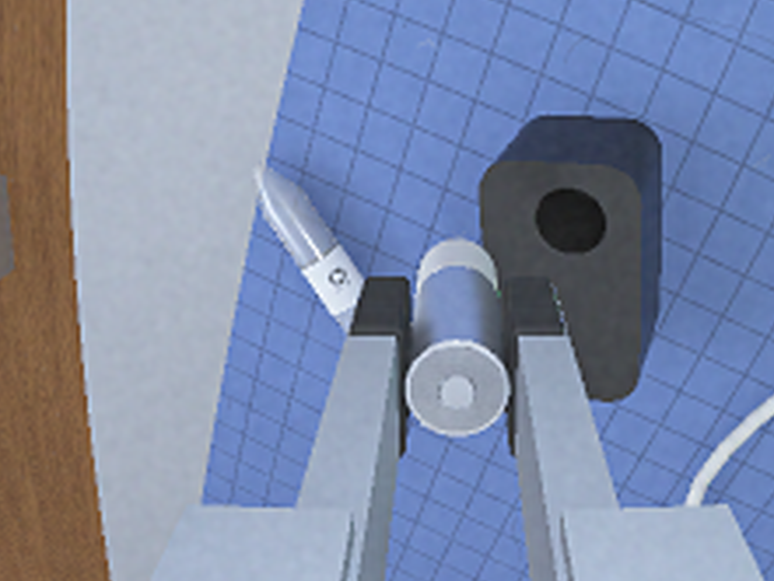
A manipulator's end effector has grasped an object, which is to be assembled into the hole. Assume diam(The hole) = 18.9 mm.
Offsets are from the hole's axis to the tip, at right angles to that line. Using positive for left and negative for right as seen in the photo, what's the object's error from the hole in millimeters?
+19.3 mm
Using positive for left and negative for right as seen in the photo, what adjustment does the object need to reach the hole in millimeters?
-19.3 mm
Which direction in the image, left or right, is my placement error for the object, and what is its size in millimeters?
Left, 19.3 mm
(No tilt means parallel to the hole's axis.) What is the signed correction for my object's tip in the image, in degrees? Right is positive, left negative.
19°
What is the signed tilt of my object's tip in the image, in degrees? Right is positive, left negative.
-19°
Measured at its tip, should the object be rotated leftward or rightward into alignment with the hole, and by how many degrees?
Rightward, 19°
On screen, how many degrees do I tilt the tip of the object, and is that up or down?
11°, up
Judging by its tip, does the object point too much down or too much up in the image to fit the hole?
down
